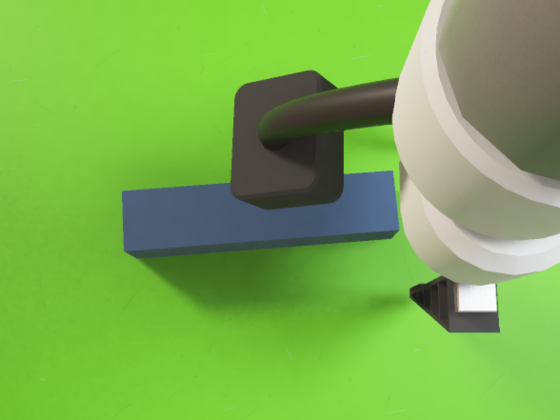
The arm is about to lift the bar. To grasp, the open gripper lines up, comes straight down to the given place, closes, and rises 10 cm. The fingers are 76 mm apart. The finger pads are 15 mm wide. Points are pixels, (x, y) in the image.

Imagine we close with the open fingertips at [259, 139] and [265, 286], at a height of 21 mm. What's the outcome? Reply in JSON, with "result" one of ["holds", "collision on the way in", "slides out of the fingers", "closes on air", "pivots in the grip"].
{"result": "holds"}
